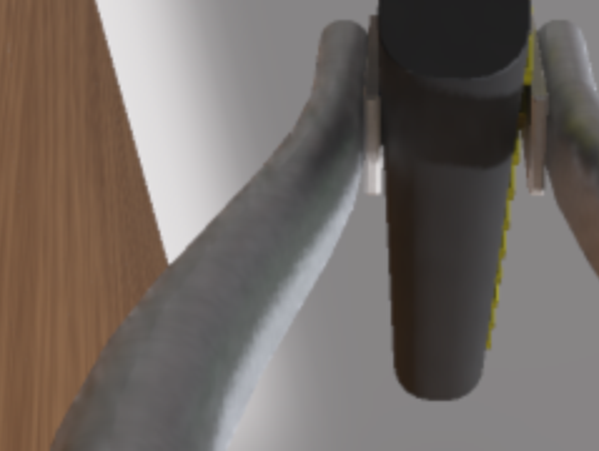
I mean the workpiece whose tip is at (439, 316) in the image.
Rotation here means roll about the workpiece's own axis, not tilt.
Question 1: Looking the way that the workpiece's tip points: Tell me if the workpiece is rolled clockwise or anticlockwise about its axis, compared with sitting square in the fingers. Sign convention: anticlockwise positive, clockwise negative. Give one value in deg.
-2
